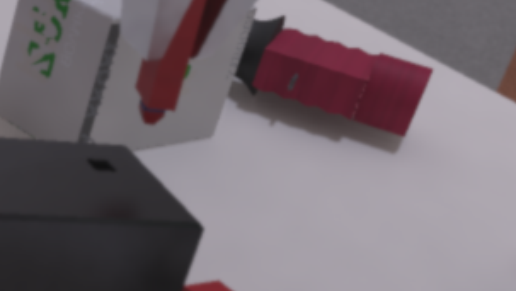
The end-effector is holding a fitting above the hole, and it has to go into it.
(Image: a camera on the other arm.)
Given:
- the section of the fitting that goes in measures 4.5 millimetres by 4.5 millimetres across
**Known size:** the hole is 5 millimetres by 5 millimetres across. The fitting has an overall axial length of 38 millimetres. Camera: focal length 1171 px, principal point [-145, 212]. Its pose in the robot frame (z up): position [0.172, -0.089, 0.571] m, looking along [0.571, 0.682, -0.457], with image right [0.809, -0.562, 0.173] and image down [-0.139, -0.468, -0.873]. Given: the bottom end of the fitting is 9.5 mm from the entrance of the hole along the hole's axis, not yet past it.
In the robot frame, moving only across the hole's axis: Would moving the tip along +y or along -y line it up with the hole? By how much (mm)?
+y, 1.8 mm

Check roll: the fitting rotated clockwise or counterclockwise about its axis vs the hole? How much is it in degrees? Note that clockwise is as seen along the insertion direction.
Can't tell exactly from this view: probably between 41° clockwise and 6° clockwise. I'd look again from closer, or from another side.

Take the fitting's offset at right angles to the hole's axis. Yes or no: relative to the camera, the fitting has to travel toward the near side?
Yes

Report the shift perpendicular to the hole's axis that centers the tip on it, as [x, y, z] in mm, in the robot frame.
[-8.1, 1.8, 0.0]

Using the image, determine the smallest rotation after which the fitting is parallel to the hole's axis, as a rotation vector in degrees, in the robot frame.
[1, 3, 0]

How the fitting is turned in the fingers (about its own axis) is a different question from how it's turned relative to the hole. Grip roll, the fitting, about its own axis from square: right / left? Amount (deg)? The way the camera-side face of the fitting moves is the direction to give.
Unclear from this view: somewhere between 28° left and 8° right. A closer look or another angle would help.

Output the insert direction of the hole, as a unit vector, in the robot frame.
[0.00, 0.00, -1.00]

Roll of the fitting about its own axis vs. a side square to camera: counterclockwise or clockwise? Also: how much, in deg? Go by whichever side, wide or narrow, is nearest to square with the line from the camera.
Hard to tell from this view: probably between 0° and 36° counterclockwise. I'd look again from closer, or from another side.

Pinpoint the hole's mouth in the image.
[101, 165]

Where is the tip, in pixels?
[148, 122]

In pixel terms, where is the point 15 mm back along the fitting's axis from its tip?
[166, 53]

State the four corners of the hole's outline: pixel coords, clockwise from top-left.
[85, 158], [108, 160], [118, 171], [95, 169]

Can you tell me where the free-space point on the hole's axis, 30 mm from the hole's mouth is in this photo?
[144, 25]

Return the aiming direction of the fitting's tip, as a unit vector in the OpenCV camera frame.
[-0.12, 0.87, 0.47]

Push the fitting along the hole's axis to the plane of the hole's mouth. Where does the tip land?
[135, 164]

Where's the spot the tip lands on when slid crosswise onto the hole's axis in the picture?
[114, 122]

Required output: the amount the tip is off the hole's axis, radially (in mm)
8.3 mm
